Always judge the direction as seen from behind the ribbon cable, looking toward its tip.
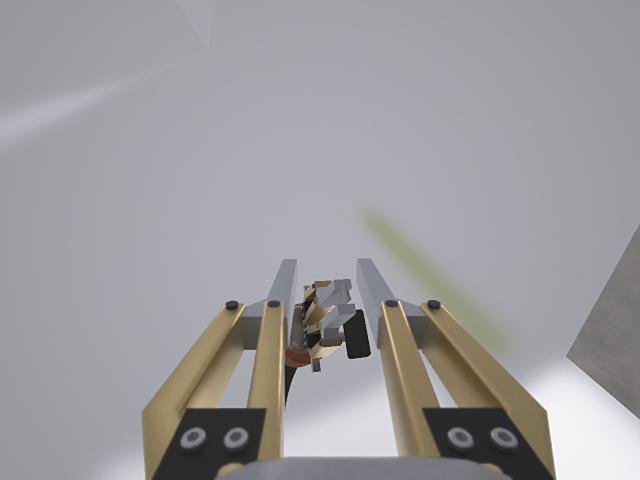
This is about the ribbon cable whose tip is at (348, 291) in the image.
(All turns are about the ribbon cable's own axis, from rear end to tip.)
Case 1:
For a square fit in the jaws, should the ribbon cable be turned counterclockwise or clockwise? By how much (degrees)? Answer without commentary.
10° counterclockwise
